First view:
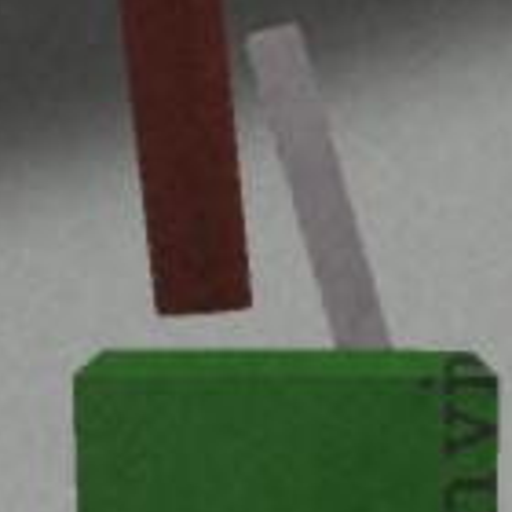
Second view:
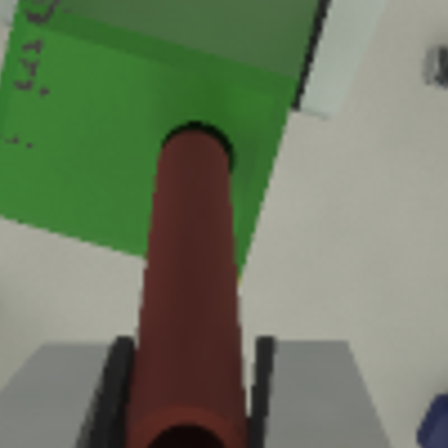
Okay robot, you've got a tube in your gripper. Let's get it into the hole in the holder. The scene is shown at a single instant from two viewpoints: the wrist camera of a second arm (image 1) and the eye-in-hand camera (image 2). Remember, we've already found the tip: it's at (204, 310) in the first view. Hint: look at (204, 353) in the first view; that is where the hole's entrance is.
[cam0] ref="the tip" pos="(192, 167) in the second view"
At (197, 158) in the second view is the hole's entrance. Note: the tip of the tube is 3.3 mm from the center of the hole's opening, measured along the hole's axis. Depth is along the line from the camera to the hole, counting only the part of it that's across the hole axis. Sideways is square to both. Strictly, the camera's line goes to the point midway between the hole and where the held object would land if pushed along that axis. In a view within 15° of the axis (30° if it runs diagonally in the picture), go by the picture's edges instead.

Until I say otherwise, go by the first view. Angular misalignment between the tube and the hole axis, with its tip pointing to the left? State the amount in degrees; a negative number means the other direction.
-5

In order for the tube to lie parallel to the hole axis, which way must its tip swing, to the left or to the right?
left

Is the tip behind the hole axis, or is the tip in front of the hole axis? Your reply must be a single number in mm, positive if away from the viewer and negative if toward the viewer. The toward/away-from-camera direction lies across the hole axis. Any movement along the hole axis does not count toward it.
0.0

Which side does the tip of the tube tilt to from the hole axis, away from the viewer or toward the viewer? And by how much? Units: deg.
away, 7 deg
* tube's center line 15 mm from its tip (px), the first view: (182, 109)
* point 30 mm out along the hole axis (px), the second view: (162, 249)
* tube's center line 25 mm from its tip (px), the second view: (191, 215)
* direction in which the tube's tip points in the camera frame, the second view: [-0.07, -0.22, 0.97]
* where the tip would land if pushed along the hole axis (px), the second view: (196, 158)
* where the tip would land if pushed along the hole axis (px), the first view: (205, 353)
